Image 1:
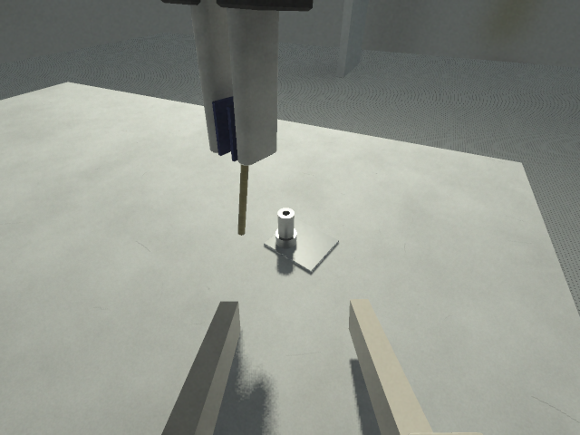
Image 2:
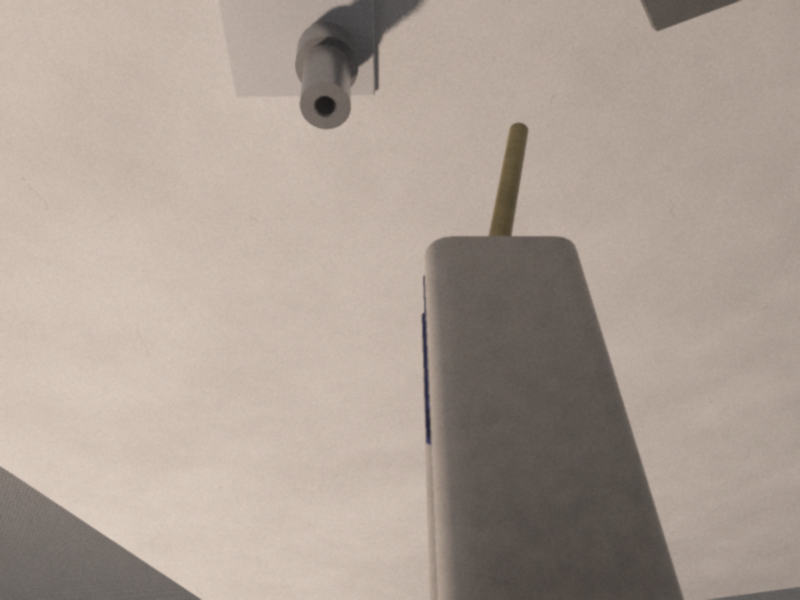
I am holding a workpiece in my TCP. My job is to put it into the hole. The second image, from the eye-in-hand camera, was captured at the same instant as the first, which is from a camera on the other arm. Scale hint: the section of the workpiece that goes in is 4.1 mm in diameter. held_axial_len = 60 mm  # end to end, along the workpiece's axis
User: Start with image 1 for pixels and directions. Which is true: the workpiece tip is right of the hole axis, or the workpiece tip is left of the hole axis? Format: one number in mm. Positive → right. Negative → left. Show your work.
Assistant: Tip at (241, 234), hole at (286, 213)
Gap along the axis ≈ 12.1 mm
Pushed straight in, it lands at (243, 248)
Its miss has a component of 44.6 px left
Scale that way ≈ 1.58 px/mm
Offset = 44.6 / 1.58 = 28.2 mm
So: -28.2
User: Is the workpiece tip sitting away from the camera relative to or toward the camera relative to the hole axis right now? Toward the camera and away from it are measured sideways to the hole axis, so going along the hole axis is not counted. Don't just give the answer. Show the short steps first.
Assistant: Image 1: tip at (241, 234), hole at (286, 213)
Image 2: tip at (519, 129), hole at (325, 106)
Let g be the gap along the axis, d the offset away from image 1's camera, and s the offset to the right in image 1
s ≈ -28.3 mm
In image 1 it looks -11.7 mm out along the axis: 0.77 g + 0.64 d + 0.06 s = -11.7
In image 2 it looks 41.0 mm across the axis (right is positive): -0.64 d - 0.77 s = 41.0
Solving: g = 12.0 mm, d = -30.0 mm
So: toward
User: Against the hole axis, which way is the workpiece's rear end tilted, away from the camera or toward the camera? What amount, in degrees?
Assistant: 15° away
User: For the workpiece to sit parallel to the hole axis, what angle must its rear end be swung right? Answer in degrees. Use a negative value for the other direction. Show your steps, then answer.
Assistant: Tip at (241, 234)
30 mm back along its center line: (243, 183)
If it were straight, that would be at (234, 190)
The difference has a component of 8.5 px right
At about 2.0 px/mm, that's 8.5 / 2.0 = 4.2 mm
Its rear end leans asin(4.2 / 30) = 8° that way, so its tip points left
So: -8
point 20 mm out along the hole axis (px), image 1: (285, 188)
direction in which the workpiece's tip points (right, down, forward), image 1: [-0.12, 0.90, 0.41]
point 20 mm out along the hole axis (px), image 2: (323, 156)
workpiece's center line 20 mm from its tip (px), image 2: (508, 189)
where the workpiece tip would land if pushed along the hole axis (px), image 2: (508, 101)
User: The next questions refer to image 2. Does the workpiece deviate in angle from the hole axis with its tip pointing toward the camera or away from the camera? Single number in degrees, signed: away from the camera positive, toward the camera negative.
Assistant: -1
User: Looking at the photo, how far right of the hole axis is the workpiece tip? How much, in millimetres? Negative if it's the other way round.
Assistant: 40.6
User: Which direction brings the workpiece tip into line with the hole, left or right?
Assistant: left
